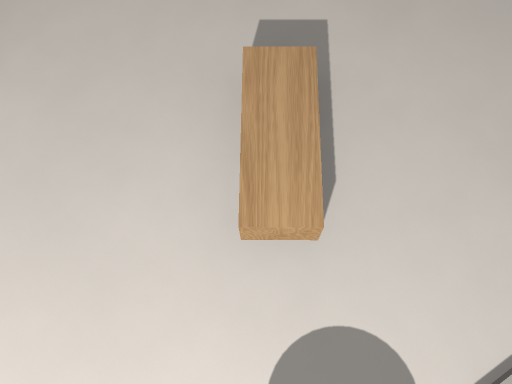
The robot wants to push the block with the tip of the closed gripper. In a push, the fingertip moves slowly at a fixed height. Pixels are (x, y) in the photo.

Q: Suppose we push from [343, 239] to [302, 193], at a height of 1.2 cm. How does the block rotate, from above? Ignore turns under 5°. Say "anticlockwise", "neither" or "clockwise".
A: clockwise
